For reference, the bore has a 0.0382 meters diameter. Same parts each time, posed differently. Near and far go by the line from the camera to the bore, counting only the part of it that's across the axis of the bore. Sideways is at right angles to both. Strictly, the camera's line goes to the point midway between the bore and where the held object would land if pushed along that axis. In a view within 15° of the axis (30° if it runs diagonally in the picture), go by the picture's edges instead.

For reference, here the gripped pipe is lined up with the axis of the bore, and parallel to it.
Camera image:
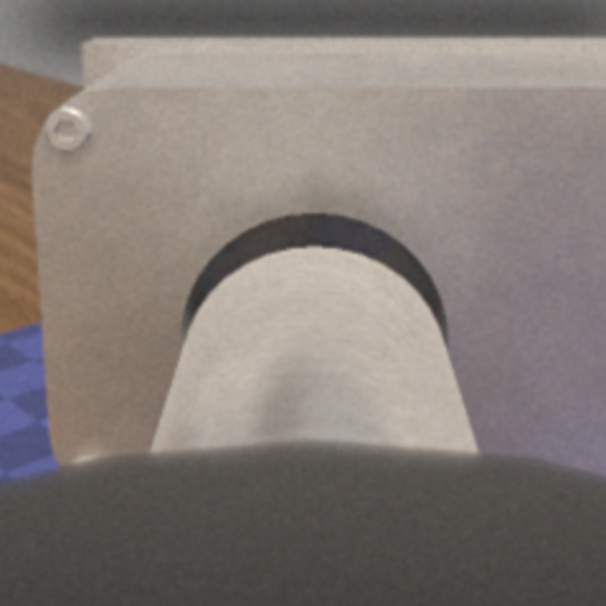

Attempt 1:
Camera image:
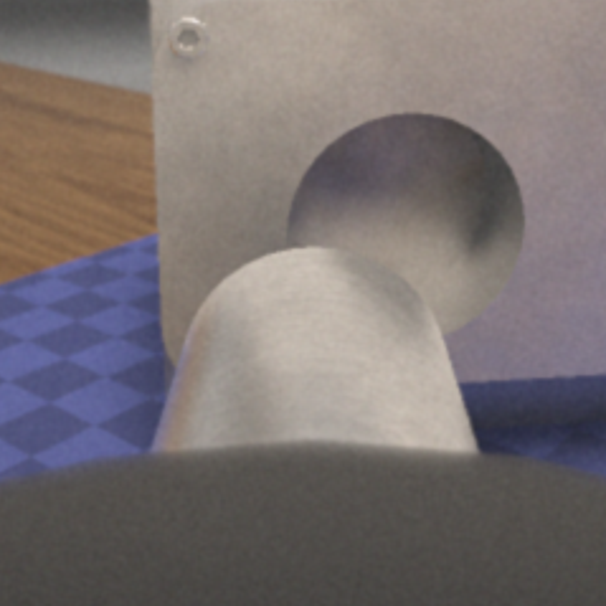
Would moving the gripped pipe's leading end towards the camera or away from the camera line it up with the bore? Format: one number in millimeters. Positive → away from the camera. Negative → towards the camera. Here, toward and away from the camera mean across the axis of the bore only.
-2
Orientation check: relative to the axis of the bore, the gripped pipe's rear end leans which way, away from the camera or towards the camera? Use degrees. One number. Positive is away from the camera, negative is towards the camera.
-4
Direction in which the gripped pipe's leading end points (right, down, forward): [0.00, -0.22, 0.97]

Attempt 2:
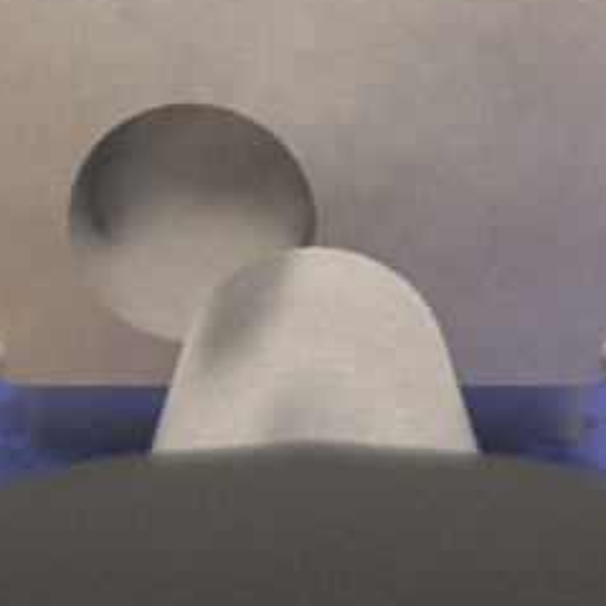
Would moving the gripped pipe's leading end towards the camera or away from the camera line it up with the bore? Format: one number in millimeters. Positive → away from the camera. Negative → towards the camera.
-9
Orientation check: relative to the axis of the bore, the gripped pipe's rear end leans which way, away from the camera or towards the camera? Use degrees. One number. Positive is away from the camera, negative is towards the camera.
0
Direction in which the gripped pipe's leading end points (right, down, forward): [0.00, -0.22, 0.97]

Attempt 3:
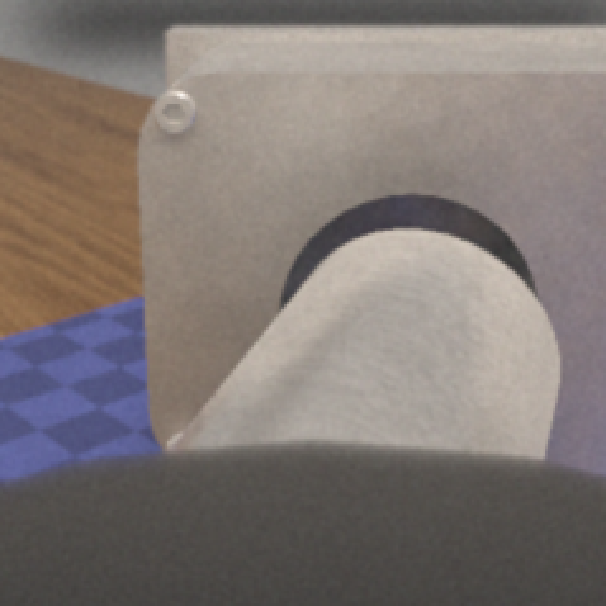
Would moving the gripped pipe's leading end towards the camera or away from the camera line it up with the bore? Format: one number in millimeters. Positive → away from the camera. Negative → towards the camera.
2
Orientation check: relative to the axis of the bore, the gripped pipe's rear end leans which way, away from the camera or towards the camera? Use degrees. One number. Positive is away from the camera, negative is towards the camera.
1
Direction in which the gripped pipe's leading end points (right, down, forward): [0.34, -0.31, 0.89]

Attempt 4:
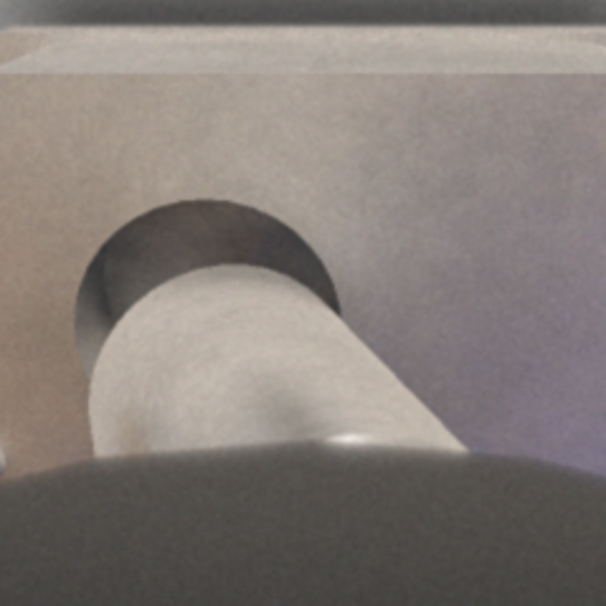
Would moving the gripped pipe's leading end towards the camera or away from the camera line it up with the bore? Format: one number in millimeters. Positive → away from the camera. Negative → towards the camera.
-3
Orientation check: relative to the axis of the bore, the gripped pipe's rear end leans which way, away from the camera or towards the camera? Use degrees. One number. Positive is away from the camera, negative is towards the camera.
-7
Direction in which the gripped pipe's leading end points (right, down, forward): [-0.28, -0.15, 0.95]

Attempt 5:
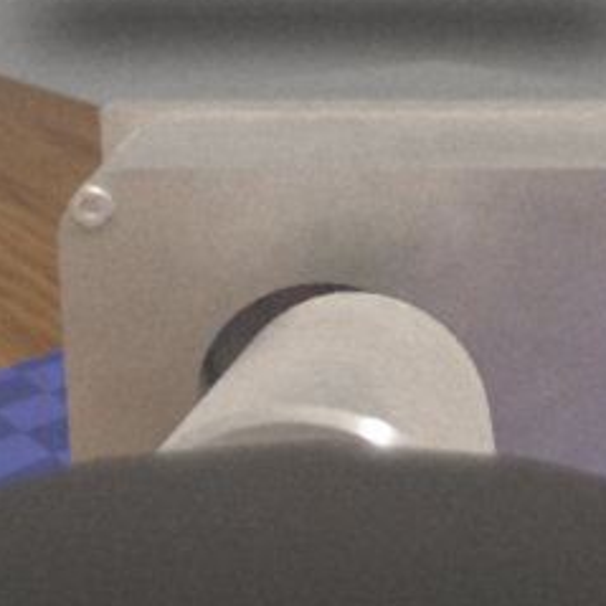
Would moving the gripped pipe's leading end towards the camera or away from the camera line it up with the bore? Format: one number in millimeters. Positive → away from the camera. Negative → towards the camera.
6
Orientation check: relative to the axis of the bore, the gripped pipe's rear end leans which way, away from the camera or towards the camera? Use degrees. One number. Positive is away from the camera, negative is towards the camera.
-11
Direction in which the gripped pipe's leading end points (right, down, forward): [0.13, -0.04, 0.99]

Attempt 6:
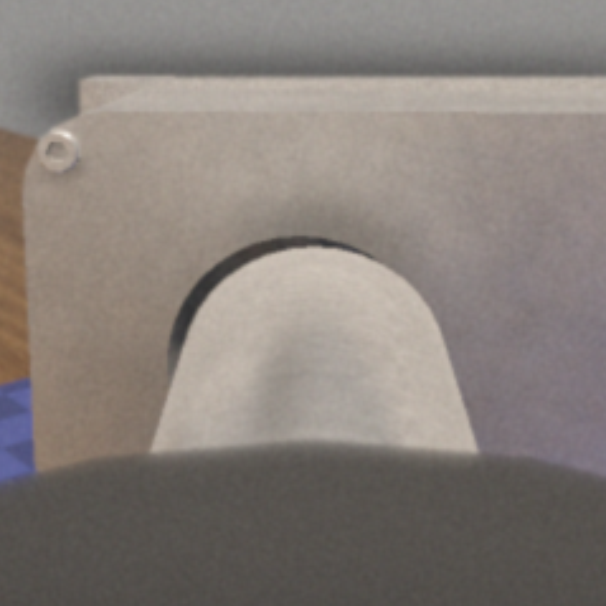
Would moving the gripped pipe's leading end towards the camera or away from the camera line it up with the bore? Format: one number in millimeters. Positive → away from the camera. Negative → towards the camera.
3
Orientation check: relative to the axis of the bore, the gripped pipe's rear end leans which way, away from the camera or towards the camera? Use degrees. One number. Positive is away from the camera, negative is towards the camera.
4
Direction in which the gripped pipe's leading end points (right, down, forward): [0.00, -0.22, 0.97]

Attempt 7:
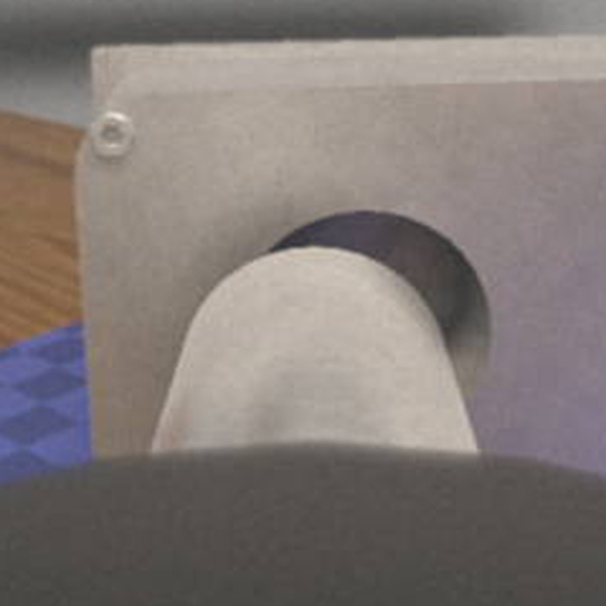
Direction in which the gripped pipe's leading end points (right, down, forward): [0.00, -0.22, 0.97]
